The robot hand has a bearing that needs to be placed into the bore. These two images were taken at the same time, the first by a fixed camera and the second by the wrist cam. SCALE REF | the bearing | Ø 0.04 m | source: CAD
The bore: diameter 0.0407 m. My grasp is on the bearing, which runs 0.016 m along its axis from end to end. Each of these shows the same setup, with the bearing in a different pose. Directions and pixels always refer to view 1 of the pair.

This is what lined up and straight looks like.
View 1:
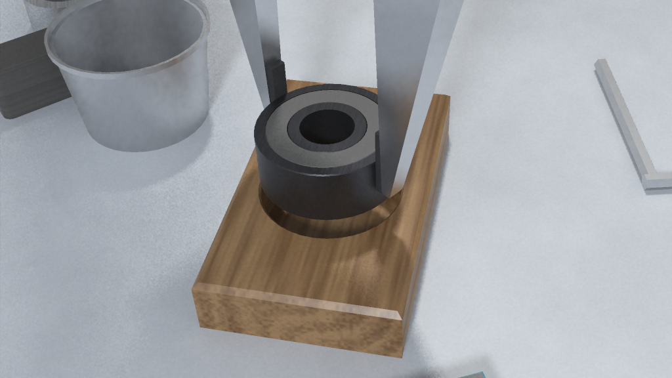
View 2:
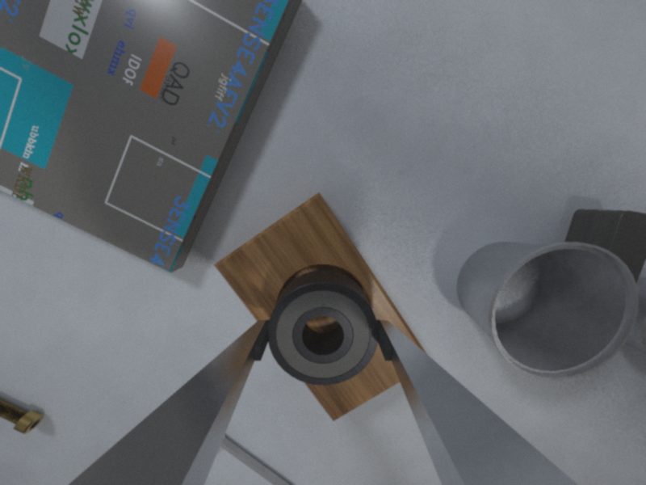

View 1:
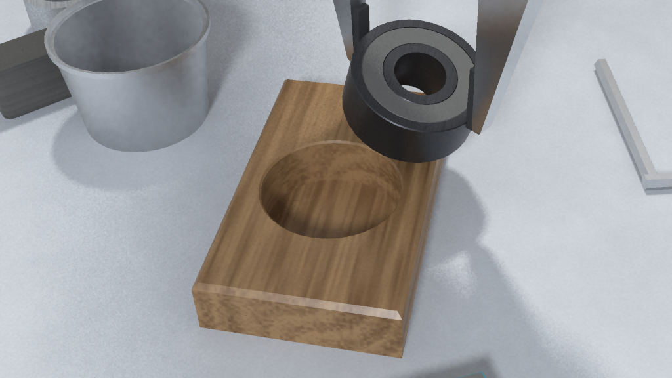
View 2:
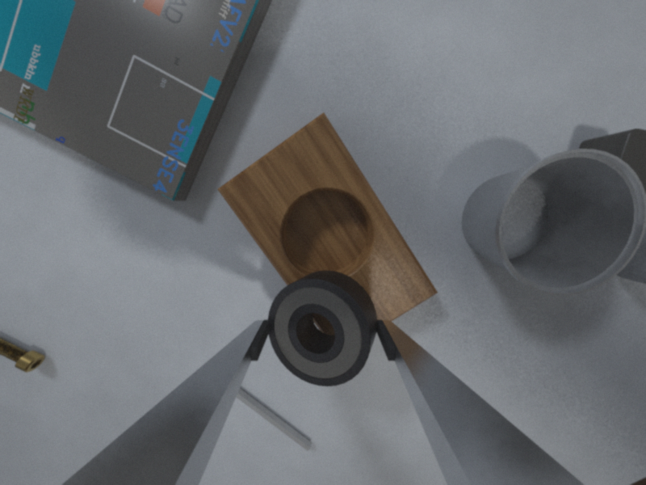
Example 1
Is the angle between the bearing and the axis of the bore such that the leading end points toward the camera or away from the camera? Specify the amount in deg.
away, 17 deg
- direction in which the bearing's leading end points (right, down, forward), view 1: [-0.15, 0.50, 0.85]
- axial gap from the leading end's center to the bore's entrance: 10.6 mm
